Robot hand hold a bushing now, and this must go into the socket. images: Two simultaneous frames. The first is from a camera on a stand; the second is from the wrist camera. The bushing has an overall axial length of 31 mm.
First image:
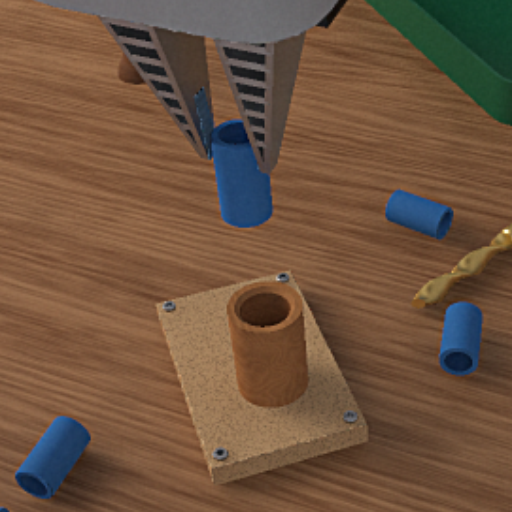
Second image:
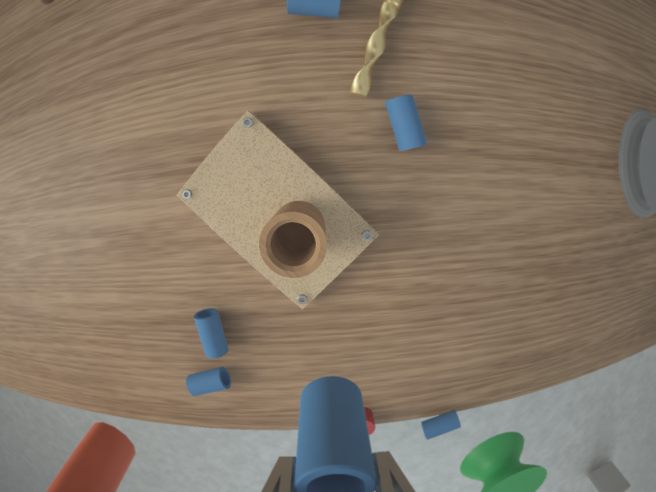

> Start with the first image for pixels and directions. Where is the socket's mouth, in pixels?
(264, 306)

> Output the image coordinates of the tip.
(247, 211)

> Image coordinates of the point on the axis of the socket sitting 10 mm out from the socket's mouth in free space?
(262, 287)

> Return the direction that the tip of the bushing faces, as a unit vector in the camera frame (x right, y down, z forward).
[0.03, 0.71, 0.71]

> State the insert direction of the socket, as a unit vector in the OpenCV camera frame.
[0.03, 0.71, 0.71]

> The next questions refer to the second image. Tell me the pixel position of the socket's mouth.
(292, 245)

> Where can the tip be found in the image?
(331, 399)

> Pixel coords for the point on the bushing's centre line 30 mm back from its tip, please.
(335, 486)

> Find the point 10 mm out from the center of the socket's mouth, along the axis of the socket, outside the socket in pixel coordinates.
(290, 251)

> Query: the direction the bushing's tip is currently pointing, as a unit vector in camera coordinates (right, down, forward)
[-0.02, -0.25, 0.97]

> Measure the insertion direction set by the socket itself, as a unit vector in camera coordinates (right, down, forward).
[-0.02, -0.25, 0.97]

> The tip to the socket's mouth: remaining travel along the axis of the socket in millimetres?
71.3 mm

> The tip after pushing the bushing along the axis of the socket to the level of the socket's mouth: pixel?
(326, 300)

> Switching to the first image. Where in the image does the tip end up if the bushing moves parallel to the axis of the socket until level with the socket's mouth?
(264, 359)

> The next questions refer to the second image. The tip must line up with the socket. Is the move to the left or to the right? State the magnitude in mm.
left, 17.9 mm

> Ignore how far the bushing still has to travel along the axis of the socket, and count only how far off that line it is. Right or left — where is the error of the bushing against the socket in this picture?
Right

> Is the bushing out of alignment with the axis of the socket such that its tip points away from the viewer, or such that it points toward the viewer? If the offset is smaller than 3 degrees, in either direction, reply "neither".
neither

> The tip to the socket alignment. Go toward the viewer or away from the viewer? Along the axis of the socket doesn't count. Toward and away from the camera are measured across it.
toward

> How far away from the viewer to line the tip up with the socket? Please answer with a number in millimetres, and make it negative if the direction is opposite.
-25.2
